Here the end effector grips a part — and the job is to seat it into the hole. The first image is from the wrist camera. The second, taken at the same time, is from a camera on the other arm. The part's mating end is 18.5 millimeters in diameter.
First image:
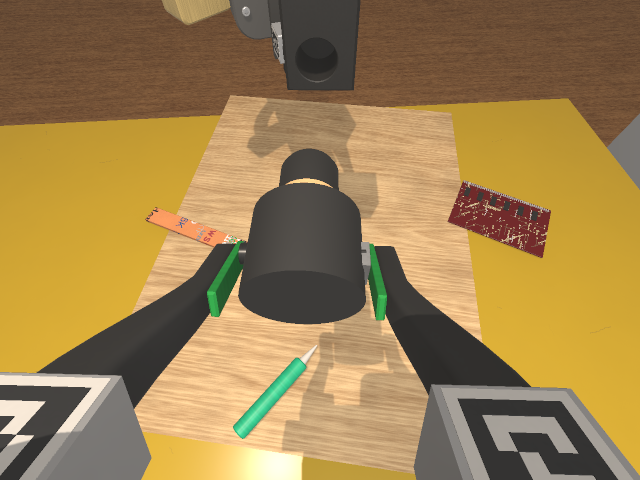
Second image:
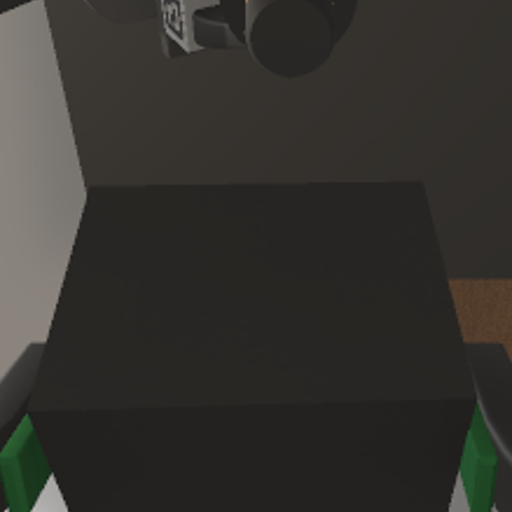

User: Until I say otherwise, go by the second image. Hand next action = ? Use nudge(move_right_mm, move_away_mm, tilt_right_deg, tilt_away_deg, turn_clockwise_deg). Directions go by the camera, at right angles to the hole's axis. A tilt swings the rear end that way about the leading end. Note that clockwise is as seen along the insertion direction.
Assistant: nudge(-0.1, -0.1, 0, 0, 0)
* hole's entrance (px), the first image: (316, 61)
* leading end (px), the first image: (310, 168)
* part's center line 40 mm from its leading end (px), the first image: (303, 277)
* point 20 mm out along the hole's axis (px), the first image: (315, 85)
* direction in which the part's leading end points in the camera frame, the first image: [0.02, -0.82, 0.57]
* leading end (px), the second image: (291, 39)
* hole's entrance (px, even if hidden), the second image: (302, 269)
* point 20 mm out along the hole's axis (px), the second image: (298, 183)
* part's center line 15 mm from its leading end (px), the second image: (289, 8)
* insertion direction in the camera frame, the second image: [0.05, 0.71, -0.70]
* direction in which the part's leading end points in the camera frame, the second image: [0.05, 0.71, -0.71]
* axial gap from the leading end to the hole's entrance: 69.6 mm
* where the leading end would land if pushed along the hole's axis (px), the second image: (303, 269)
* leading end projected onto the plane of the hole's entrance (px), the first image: (316, 61)
